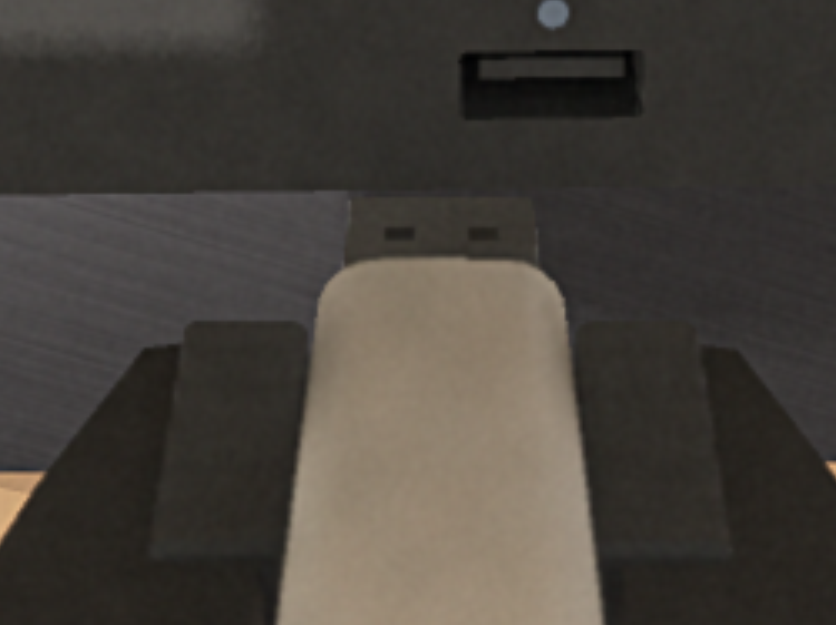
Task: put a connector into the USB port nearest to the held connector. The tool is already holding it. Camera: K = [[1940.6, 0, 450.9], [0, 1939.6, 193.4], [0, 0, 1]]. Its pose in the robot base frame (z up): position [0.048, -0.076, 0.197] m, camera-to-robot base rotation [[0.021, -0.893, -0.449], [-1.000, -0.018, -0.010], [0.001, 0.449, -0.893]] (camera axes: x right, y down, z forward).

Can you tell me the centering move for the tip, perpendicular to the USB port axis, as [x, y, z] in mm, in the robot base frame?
[7.7, -7.3, 0.0]
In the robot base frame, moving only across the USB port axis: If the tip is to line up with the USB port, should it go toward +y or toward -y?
-y
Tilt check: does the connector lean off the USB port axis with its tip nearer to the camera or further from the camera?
further
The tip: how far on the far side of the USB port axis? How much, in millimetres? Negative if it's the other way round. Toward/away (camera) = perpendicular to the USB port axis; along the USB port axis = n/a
7.1
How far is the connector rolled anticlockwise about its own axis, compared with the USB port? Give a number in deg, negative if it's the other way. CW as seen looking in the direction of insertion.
-1
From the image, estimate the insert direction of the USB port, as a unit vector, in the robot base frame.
[0.00, 0.00, -1.00]
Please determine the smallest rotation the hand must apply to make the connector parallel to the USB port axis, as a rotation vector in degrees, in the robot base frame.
[0, -2, 0]
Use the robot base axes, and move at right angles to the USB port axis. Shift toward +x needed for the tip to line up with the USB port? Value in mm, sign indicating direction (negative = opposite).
7.7
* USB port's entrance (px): (552, 84)
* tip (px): (441, 227)
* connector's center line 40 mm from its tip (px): (440, 591)
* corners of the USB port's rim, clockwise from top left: (458, 52), (646, 49), (643, 117), (459, 119)
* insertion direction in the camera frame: [0.00, -0.45, 0.89]
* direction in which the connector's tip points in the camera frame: [0.00, -0.41, 0.91]
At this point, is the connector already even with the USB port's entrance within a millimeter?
no
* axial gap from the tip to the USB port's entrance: 6.2 mm
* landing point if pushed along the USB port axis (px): (441, 185)
